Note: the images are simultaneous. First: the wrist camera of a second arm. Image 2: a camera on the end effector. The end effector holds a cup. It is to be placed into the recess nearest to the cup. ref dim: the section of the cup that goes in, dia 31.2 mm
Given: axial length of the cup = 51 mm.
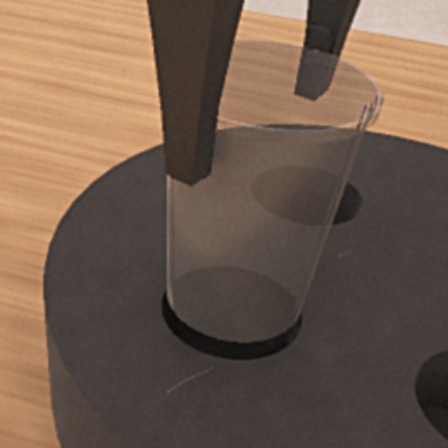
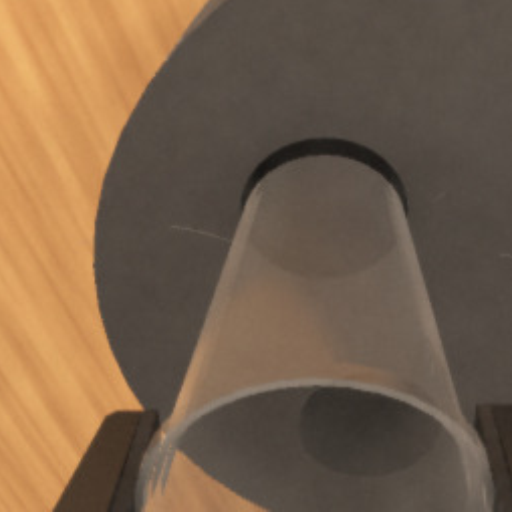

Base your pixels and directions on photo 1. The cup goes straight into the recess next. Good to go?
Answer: Yes. It's lined up and straight, so push it straight in.
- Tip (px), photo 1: (234, 294)
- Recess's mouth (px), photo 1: (231, 309)
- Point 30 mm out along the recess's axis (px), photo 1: (249, 200)
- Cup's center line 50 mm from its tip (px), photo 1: (269, 86)
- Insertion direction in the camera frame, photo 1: [-0.07, 0.75, 0.66]
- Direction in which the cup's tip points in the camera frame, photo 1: [-0.07, 0.75, 0.66]
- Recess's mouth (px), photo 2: (324, 211)
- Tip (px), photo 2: (324, 226)
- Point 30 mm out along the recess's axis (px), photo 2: (321, 331)
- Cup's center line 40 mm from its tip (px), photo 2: (318, 420)
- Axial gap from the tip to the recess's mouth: 4.5 mm
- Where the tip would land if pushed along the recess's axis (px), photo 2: (324, 211)
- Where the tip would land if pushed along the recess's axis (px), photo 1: (231, 309)
